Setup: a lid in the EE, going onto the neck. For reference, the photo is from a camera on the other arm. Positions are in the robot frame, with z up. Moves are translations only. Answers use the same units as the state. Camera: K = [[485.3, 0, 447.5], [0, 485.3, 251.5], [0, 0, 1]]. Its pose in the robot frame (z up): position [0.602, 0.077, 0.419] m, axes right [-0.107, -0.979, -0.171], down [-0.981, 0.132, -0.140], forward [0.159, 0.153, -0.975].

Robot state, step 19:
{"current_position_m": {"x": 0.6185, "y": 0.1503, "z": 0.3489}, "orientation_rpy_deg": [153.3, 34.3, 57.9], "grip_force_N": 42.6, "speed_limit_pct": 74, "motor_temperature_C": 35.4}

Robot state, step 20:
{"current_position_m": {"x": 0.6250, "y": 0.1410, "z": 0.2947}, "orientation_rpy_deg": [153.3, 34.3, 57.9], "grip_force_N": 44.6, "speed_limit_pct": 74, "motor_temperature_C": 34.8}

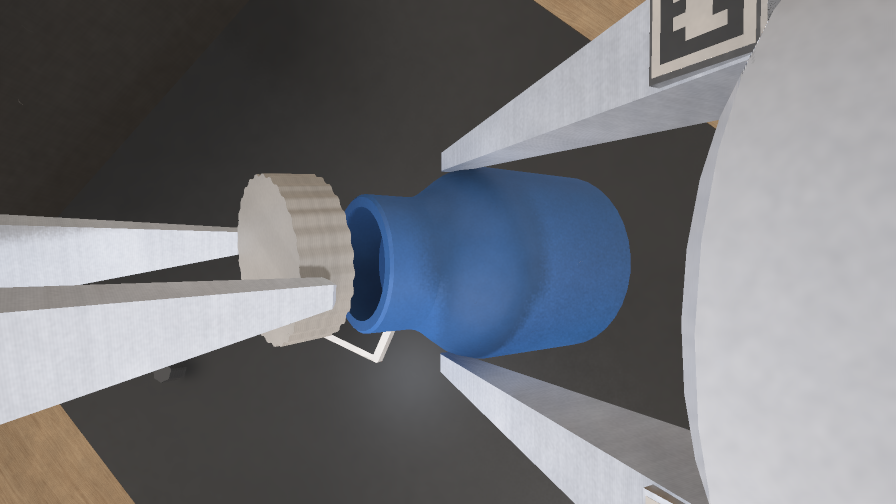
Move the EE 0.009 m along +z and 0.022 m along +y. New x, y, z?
{"x": 0.6250, "y": 0.1630, "z": 0.3037}
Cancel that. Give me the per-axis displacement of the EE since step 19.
{"x": 0.0065, "y": -0.0093, "z": -0.0542}
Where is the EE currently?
{"x": 0.6250, "y": 0.1410, "z": 0.2947}
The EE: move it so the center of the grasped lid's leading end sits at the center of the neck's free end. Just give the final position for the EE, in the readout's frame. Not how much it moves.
{"x": 0.6216, "y": 0.1292, "z": 0.2910}
